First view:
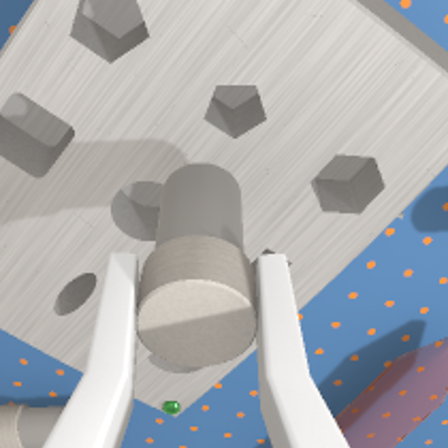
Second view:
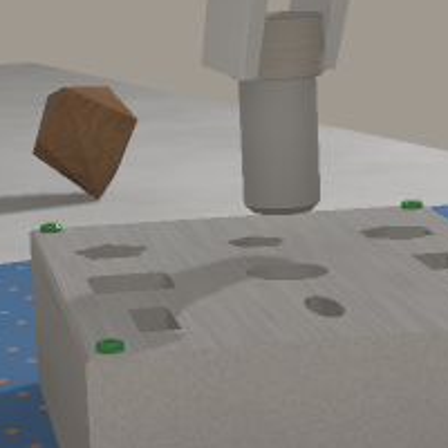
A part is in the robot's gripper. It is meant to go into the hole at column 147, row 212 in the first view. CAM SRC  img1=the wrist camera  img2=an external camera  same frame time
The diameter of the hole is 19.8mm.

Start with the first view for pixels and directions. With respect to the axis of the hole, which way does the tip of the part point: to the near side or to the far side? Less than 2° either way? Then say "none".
none

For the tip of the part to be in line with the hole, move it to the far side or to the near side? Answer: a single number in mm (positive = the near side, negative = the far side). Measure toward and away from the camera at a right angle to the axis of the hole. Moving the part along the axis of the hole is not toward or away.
-15.1

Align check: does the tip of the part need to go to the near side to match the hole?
no
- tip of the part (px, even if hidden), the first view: (201, 192)
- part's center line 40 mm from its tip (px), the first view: (197, 301)
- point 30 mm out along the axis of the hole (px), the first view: (138, 284)
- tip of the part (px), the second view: (282, 209)
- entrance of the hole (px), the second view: (287, 271)
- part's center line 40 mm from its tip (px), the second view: (275, 46)
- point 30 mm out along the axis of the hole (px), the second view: (284, 146)
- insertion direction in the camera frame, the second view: [0.03, 0.97, 0.24]
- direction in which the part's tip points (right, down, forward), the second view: [0.05, 0.97, 0.25]
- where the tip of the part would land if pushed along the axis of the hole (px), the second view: (283, 254)
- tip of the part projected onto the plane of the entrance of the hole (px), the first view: (202, 168)

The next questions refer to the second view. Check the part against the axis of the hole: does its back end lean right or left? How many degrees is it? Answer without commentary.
left, 1°
